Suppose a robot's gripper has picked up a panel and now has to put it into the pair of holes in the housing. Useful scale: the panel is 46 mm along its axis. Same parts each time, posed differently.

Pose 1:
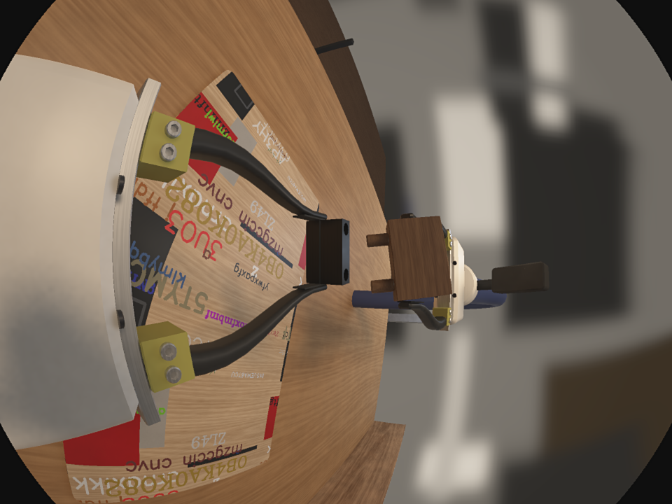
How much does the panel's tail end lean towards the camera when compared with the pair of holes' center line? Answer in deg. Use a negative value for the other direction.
-18
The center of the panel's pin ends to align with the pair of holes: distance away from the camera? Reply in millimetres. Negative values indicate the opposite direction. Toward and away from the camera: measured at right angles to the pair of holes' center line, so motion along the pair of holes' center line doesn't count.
-1.0
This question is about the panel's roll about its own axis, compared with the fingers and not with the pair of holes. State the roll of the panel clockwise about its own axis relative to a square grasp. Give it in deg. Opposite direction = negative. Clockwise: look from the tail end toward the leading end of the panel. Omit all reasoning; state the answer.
1
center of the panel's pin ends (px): (368, 263)

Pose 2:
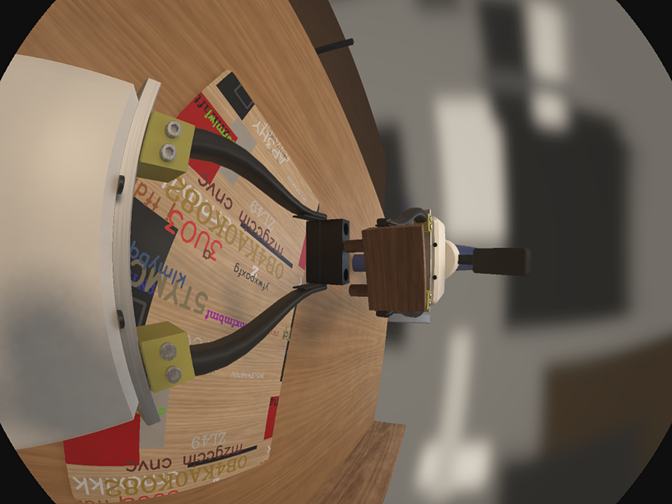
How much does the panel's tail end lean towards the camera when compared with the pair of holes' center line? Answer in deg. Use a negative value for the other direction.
1
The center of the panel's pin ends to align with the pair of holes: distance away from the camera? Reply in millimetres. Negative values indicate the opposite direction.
-1.2
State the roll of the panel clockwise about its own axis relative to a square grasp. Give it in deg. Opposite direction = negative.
-11
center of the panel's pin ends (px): (348, 268)

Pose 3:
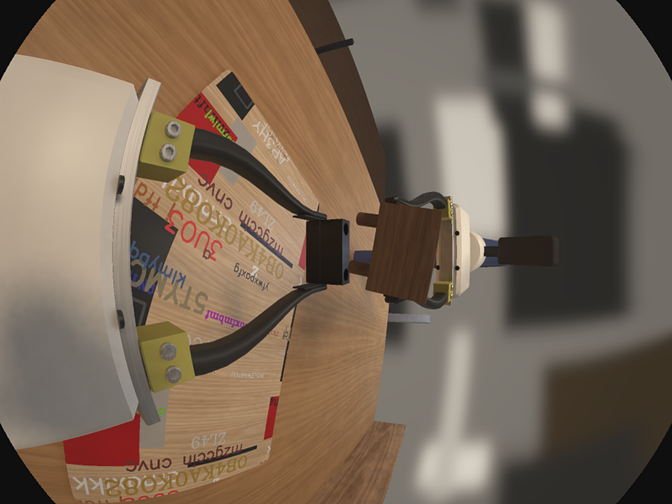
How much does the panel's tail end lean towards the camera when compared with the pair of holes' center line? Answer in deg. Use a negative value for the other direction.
0
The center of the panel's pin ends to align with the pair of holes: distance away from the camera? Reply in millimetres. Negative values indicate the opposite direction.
6.7
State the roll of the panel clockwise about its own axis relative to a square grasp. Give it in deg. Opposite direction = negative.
0
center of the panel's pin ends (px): (354, 242)

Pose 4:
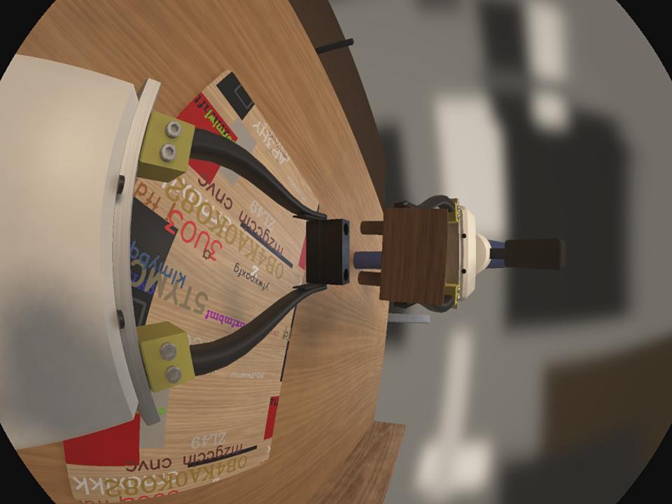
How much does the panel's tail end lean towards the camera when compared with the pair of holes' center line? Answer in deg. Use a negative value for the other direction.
-1
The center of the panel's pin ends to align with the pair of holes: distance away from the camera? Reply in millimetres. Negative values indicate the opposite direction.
9.5
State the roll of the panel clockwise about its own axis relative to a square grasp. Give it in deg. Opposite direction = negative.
0
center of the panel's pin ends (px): (360, 252)

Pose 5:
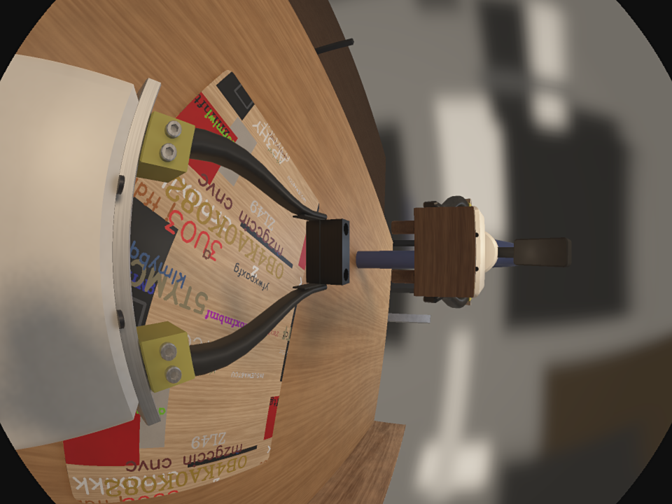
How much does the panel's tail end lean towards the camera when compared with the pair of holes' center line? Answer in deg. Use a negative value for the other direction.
0
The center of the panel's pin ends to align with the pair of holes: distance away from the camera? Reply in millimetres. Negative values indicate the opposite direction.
0.0
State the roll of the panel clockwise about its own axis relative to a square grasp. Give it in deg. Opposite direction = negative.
0
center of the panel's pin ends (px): (392, 252)

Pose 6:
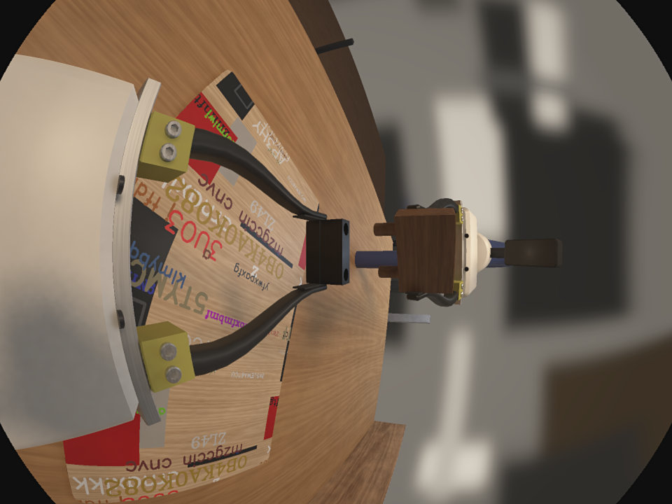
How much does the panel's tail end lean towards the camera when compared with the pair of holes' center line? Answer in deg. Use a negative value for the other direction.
0
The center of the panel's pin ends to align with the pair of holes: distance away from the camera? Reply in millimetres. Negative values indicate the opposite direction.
-5.7
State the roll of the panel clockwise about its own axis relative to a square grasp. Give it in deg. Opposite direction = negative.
-24
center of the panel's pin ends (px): (377, 251)

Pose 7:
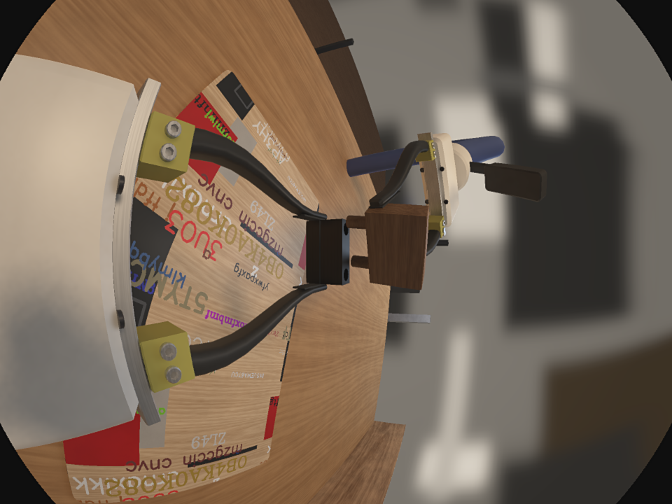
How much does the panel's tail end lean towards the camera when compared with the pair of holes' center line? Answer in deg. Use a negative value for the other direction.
1
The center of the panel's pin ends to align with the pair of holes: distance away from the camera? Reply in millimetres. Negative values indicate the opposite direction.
-2.9
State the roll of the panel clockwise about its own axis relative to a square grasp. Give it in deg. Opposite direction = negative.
0
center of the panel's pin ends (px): (350, 242)

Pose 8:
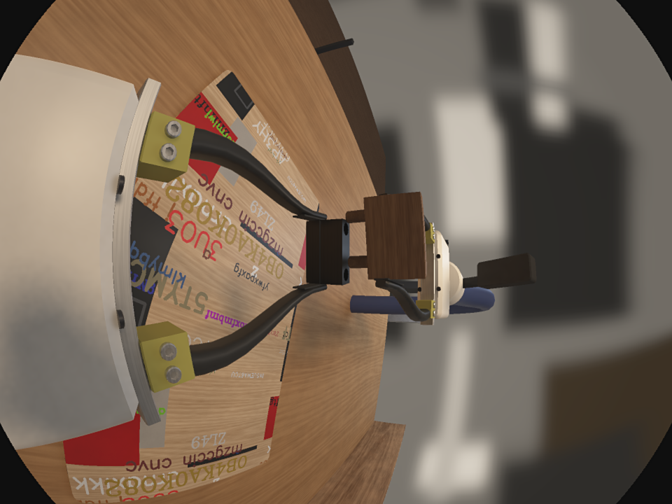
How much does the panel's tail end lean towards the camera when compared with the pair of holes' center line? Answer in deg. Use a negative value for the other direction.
0
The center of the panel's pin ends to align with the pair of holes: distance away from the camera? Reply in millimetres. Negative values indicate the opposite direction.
-2.2
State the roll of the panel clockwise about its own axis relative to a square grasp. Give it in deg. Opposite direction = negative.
-17
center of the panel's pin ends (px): (348, 239)
